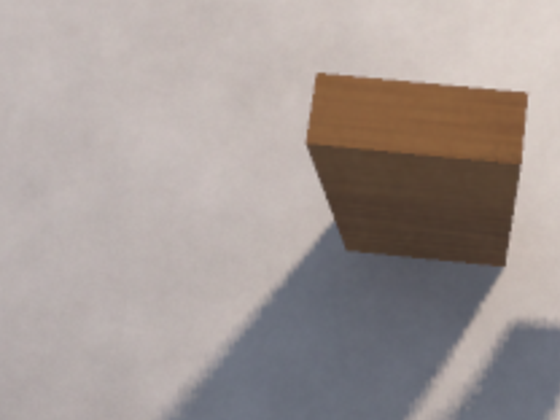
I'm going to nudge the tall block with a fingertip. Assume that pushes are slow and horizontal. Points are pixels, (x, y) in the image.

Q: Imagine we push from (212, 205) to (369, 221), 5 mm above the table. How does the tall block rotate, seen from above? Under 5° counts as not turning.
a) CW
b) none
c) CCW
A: b
